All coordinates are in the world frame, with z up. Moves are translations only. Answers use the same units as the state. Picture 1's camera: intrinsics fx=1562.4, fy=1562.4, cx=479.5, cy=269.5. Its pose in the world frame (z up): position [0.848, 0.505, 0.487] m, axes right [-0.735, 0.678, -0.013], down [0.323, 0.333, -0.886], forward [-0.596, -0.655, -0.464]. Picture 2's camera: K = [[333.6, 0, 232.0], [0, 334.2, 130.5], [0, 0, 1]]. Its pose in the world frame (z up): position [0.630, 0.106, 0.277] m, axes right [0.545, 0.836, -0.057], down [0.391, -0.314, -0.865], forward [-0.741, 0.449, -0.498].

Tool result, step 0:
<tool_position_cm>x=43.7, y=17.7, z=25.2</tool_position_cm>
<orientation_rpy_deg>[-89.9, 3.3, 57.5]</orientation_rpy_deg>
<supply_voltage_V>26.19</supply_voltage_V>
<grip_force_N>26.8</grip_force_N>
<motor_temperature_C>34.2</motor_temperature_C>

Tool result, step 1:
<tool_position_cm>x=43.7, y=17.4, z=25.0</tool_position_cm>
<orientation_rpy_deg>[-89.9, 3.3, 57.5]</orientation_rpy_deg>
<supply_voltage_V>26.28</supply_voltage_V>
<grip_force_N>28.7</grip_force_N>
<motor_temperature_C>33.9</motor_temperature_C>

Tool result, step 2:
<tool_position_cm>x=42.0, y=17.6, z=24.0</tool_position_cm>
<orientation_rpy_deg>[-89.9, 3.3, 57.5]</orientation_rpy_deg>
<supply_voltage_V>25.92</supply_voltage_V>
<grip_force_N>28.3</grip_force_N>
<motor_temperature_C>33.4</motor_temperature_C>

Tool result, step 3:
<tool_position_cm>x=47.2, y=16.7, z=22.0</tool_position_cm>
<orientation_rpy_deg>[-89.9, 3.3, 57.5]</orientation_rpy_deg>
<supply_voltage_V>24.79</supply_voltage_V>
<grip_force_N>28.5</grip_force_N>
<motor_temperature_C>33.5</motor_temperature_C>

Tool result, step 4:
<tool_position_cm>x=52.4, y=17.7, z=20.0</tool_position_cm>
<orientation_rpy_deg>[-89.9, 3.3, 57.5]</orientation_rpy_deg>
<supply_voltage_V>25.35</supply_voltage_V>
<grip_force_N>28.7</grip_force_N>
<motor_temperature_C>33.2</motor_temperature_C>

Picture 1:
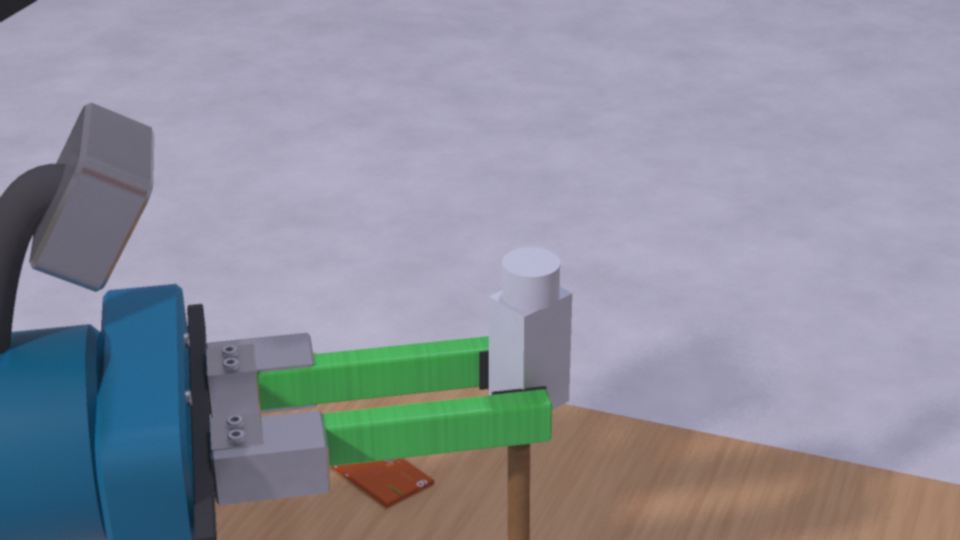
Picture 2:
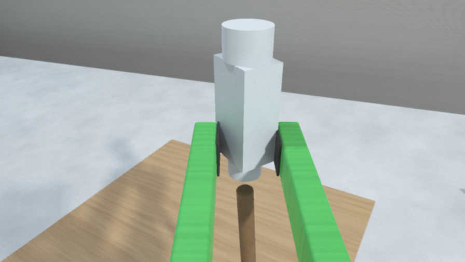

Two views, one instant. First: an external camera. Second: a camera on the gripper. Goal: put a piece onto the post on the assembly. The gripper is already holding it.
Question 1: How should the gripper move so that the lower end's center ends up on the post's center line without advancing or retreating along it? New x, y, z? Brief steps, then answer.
Now at x=52.4, y=17.7, z=20.0
Move by x=0.3, y=-0.2, z=0.0
x: 52.4 + 0.3 = 52.7
y: 17.7 - 0.2 = 17.5
z: 20.0 + 0.0 = 20.0
=> x=52.7, y=17.5, z=20.0

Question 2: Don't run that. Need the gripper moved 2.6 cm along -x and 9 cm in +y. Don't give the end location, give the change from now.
x=-2.6, y=9.0, z=0.0
